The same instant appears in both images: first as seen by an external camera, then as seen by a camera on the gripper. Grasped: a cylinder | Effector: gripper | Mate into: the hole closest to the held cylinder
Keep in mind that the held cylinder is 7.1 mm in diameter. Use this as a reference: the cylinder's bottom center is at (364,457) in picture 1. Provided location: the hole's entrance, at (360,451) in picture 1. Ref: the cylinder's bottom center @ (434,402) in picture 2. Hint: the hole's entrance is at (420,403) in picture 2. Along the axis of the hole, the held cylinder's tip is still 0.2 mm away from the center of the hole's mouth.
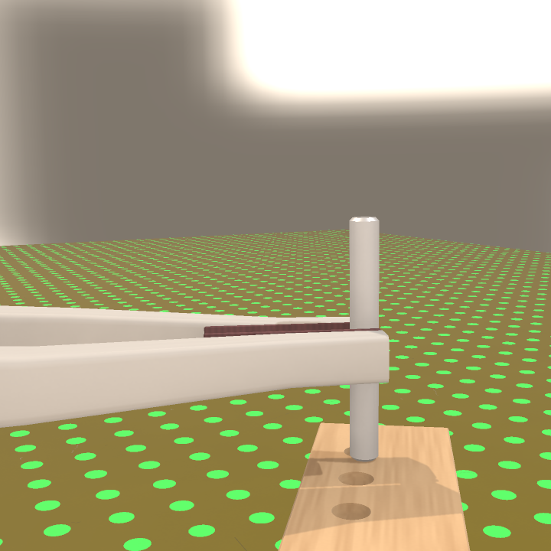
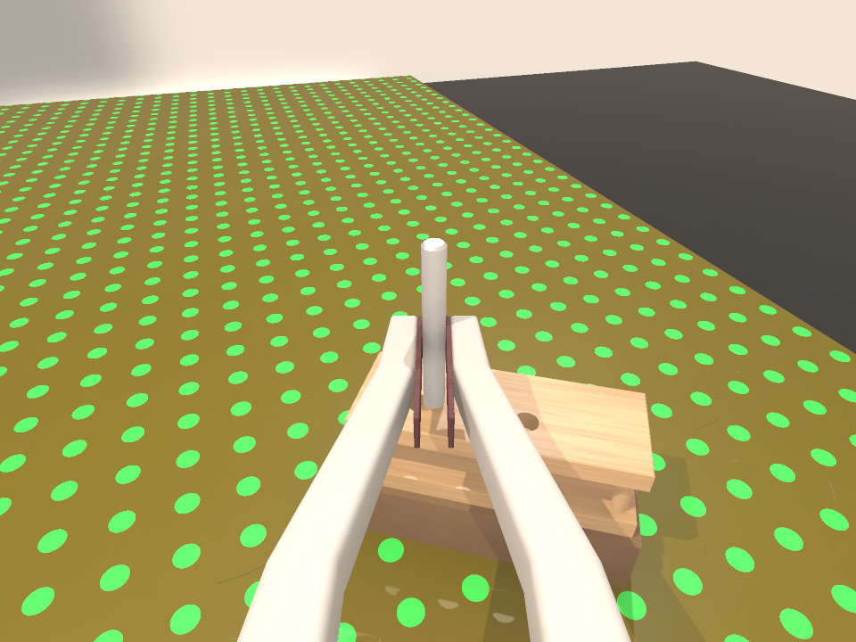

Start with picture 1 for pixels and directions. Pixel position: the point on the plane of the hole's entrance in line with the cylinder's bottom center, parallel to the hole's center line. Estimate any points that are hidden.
(364,458)
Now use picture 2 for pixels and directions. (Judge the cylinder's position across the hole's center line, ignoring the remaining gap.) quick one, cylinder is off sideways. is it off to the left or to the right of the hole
to the right
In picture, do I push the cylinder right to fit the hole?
No
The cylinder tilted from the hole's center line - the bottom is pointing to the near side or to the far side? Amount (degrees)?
0.0 deg
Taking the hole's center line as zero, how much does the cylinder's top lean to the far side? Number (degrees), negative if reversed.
0.0
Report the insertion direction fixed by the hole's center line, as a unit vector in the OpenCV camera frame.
[0.00, 0.81, 0.58]
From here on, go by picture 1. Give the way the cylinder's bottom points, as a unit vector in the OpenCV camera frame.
[0.01, 0.99, 0.13]
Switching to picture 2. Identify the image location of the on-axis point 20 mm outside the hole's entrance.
(419,357)
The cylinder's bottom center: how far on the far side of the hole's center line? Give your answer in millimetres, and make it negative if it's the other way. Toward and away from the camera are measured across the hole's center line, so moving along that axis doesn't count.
0.0
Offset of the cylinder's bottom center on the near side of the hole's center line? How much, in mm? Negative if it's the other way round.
0.0
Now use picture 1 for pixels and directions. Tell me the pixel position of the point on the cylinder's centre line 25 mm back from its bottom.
(364,359)
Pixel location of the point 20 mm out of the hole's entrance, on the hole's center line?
(360,375)
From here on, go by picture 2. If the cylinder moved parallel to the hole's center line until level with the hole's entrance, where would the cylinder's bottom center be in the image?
(434,403)
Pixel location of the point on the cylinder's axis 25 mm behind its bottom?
(434,344)
